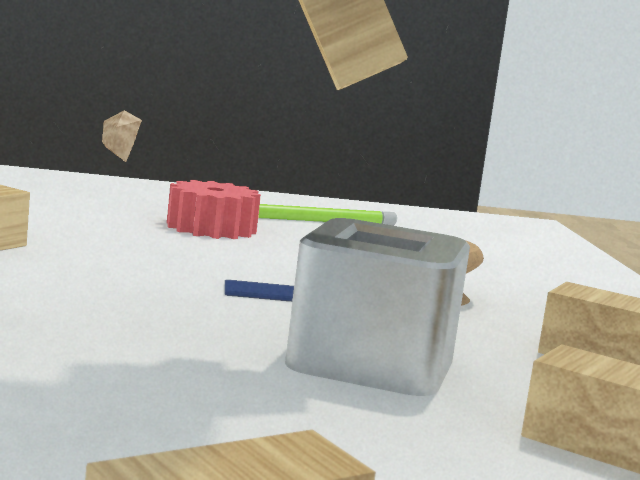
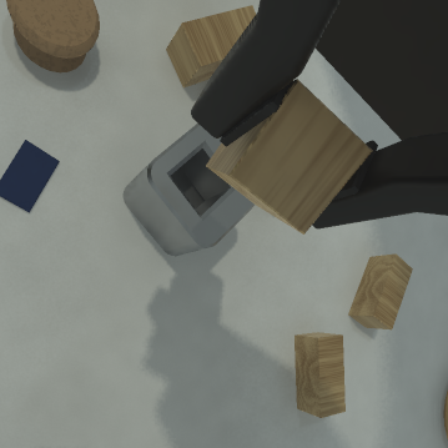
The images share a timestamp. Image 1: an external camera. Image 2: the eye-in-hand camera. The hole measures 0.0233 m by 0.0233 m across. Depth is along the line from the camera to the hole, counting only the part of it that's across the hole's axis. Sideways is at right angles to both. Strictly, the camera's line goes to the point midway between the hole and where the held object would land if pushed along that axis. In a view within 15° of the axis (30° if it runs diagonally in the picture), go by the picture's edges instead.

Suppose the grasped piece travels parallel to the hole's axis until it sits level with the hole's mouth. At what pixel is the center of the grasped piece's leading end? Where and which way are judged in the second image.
(188,194)
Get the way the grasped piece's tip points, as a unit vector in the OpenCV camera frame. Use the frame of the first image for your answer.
[0.40, 0.91, 0.10]
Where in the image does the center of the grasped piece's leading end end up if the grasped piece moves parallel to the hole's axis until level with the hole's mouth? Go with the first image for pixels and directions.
(351,230)
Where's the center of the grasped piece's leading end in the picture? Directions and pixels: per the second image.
(250,158)
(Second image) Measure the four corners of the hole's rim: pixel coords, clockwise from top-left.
(172,174), (204,146), (233,186), (203,215)
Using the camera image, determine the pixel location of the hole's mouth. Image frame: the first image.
(385,236)
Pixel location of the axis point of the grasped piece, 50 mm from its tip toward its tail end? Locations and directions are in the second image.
(298,162)
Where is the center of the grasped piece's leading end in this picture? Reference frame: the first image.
(371,75)
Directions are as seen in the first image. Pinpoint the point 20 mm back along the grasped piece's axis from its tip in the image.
(346,15)
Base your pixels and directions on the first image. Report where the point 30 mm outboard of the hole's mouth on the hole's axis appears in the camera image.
(398,143)
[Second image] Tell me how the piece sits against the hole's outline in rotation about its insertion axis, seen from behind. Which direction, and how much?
Counterclockwise, 17 degrees
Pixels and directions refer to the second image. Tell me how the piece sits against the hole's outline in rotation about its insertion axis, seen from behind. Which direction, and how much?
Counterclockwise, 17 degrees
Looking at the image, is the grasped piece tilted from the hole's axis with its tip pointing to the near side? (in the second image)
No
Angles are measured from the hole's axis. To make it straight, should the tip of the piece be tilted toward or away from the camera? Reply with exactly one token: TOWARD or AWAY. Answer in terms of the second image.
TOWARD
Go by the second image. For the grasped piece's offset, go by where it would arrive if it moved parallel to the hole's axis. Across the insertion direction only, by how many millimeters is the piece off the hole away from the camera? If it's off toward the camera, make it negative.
-11.2 mm
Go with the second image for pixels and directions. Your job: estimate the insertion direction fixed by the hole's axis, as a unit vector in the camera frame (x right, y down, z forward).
[-0.45, 0.00, 0.89]
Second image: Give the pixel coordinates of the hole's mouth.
(203,180)
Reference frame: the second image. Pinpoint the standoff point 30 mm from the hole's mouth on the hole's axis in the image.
(238,159)
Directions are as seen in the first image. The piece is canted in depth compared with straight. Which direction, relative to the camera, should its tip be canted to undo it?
Away from the camera
